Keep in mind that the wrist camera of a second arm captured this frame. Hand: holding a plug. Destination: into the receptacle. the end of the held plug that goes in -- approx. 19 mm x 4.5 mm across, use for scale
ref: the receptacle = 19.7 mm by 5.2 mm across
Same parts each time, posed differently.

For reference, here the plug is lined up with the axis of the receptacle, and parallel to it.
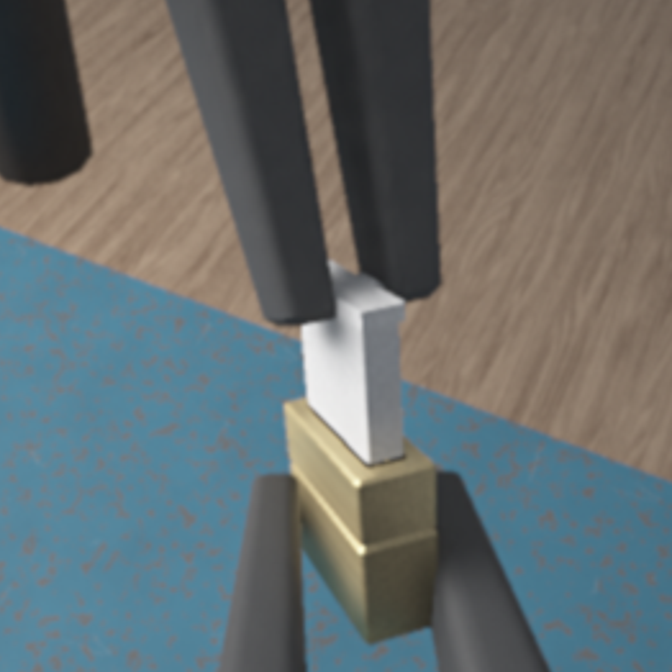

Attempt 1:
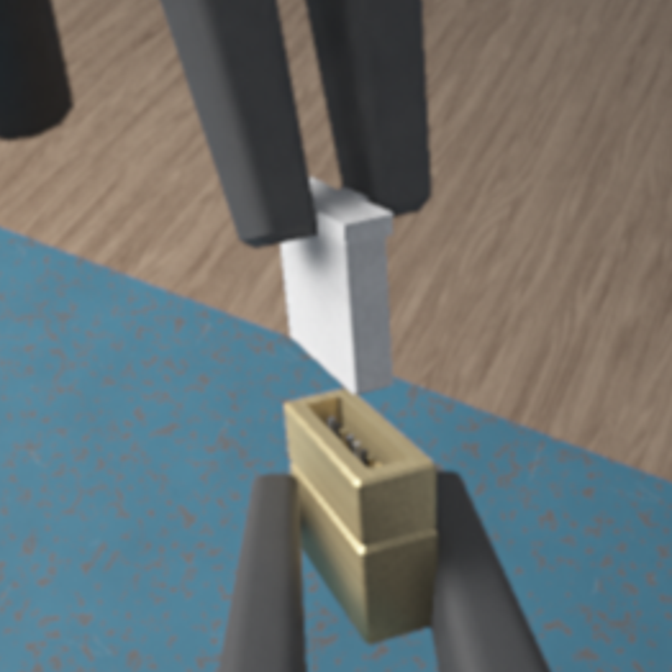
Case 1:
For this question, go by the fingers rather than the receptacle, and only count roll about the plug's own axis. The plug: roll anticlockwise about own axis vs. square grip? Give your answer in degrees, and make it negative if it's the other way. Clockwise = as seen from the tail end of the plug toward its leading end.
0
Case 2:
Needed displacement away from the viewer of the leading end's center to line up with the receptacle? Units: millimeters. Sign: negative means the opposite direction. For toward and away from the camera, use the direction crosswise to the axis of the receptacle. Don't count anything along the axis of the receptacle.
3.2

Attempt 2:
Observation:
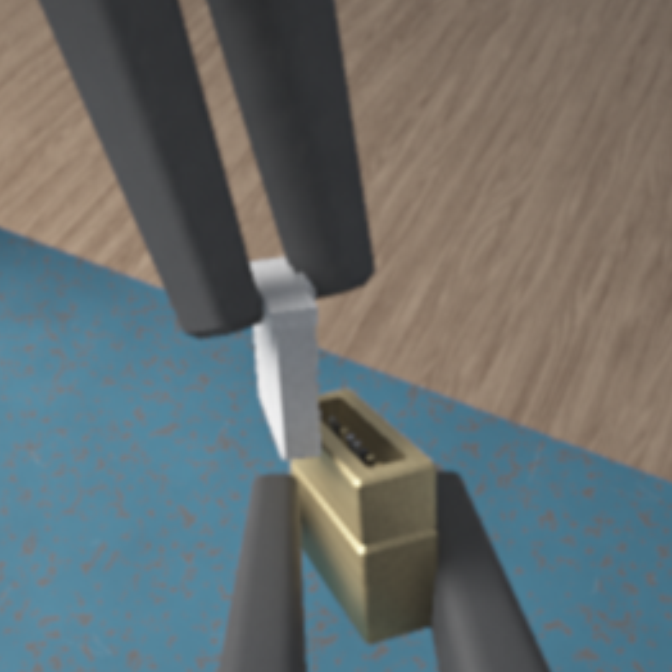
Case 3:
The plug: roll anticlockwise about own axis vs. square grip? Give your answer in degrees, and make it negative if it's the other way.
-28
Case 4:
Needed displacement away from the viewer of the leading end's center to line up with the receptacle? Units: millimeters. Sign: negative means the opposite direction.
-1.7

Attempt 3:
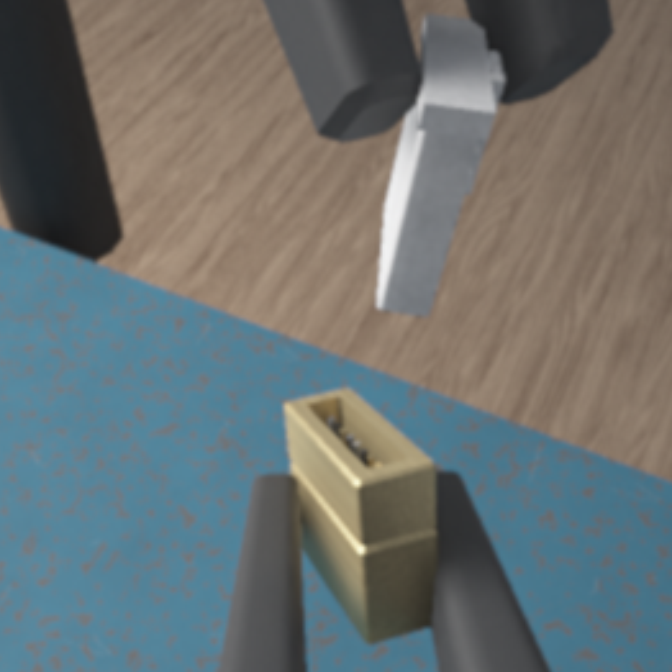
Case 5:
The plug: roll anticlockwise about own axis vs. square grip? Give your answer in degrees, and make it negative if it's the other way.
-29
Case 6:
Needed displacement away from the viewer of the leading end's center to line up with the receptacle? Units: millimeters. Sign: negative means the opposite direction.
13.5

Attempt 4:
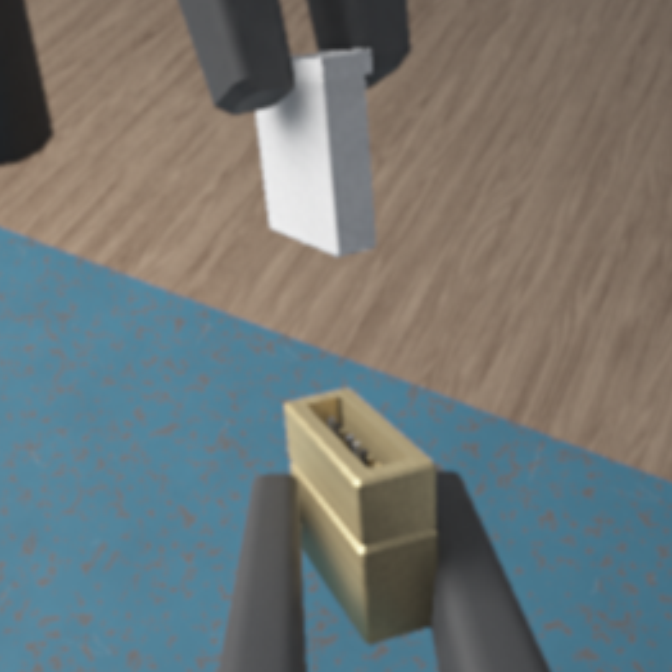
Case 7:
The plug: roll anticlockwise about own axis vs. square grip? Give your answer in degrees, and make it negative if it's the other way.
0
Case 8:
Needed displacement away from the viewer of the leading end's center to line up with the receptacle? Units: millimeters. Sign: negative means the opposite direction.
0.5

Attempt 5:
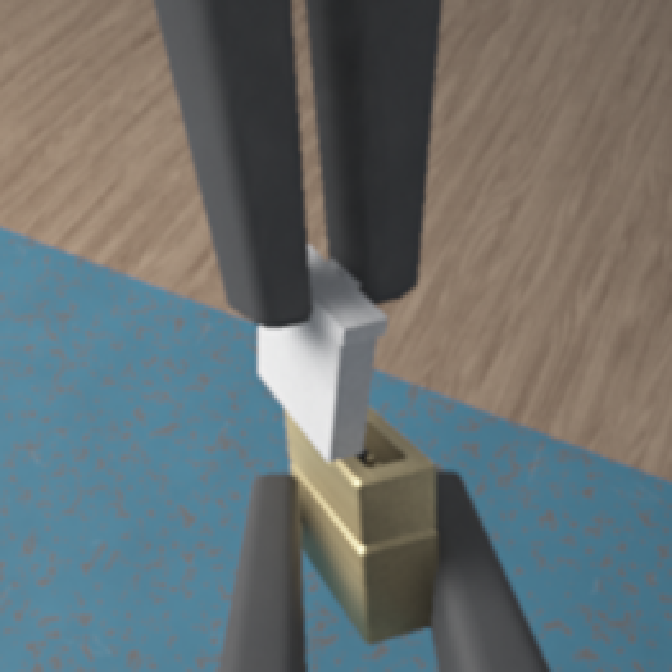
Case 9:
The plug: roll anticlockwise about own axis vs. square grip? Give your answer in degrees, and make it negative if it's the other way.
0
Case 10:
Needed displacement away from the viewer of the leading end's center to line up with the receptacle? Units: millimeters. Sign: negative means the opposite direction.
1.5

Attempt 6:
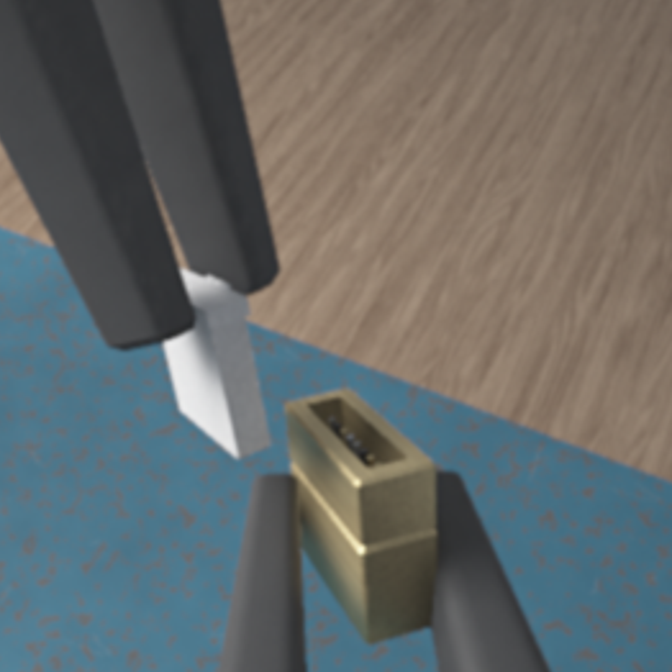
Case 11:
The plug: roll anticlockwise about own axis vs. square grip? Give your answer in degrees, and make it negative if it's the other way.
-31
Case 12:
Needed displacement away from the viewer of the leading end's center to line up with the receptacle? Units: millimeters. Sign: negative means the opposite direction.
-1.6

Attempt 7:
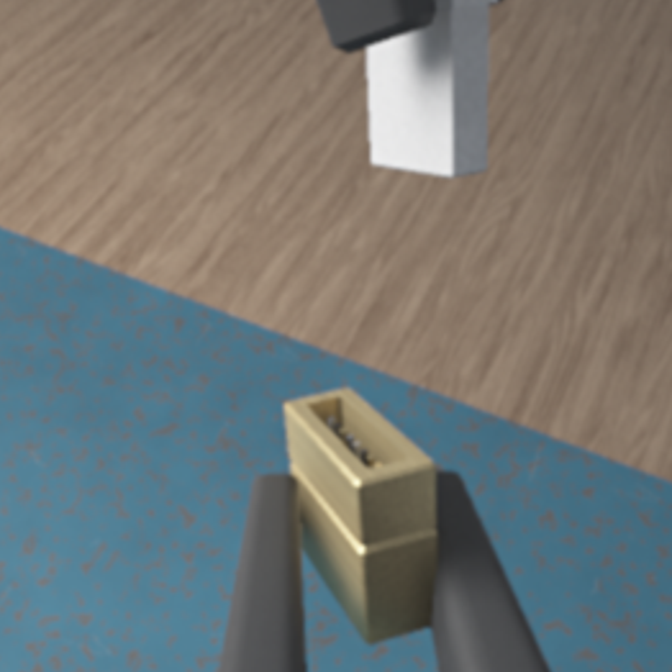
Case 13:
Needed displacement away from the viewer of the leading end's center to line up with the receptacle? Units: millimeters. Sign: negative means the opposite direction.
-11.7
